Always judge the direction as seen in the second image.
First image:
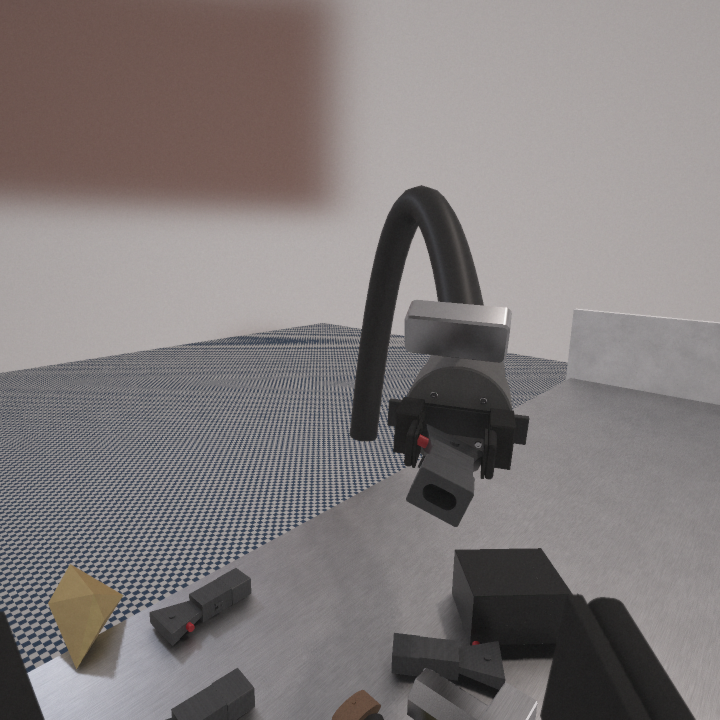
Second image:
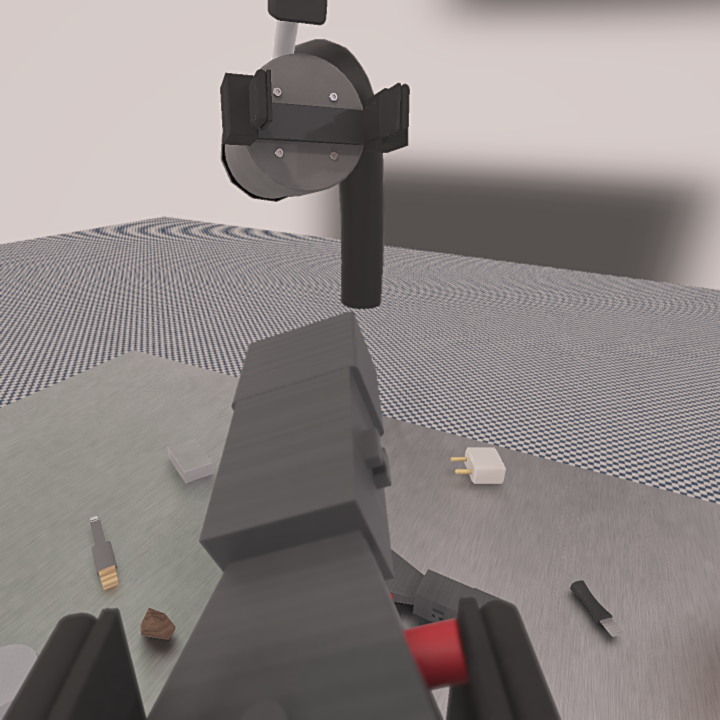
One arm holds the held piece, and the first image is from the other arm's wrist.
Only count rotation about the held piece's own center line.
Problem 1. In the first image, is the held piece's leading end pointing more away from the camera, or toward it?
toward
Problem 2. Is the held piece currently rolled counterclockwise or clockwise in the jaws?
counterclockwise
